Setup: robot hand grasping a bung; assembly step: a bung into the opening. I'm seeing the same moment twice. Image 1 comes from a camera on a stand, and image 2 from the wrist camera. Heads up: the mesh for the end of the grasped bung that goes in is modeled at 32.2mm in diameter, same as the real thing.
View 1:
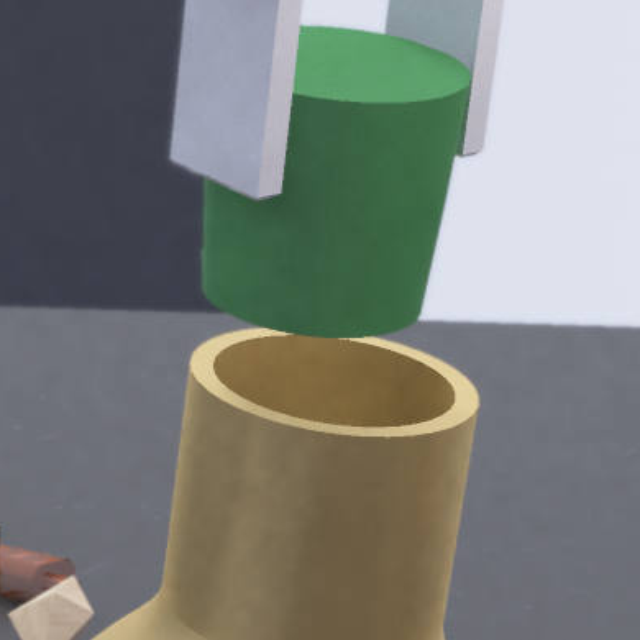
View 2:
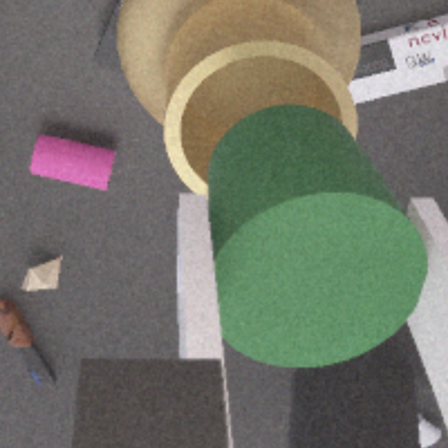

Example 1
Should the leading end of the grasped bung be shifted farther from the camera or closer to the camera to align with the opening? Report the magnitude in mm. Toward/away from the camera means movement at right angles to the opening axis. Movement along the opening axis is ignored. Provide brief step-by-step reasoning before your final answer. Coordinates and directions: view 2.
View 2: leading end at (285, 175), opening at (262, 132)
View 1: leading end at (311, 295), opening at (333, 379)
Let g be the gap along the axis, d the offset away from view 2's camera, and s the offset to the right in view 2
s ≈ 2.5 mm
In view 2 it looks 8.8 mm out along the axis: 0.47 g + 0.88 d - 0.02 s = 8.8
In view 1 it looks 10.7 mm out along the axis: 0.94 g + 0.15 d - 0.32 s = 10.7
Solving: g = 11.6 mm, d = 3.9 mm
=> 3.9 mm closer

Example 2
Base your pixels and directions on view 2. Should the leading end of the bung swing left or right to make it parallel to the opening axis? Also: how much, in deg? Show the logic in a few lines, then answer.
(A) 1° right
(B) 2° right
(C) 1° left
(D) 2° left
Leading end at (285, 175)
30 mm back along its center line: (316, 277)
If it were straight, that would be at (309, 278)
The difference has a component of 7.1 px right
At about 6.54 px/mm, that's 7.1 / 6.54 = 1.1 mm
Its rear end leans asin(1.1 / 30) = 2° that way, so its leading end points left
=> B

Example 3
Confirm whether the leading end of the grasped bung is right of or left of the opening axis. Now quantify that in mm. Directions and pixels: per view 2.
2.5 mm right
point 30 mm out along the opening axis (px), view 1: (363, 169)
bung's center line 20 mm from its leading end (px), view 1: (328, 155)
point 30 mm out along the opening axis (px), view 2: (280, 218)
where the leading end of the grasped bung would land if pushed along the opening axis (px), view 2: (277, 145)
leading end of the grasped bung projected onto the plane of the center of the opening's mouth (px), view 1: (300, 376)
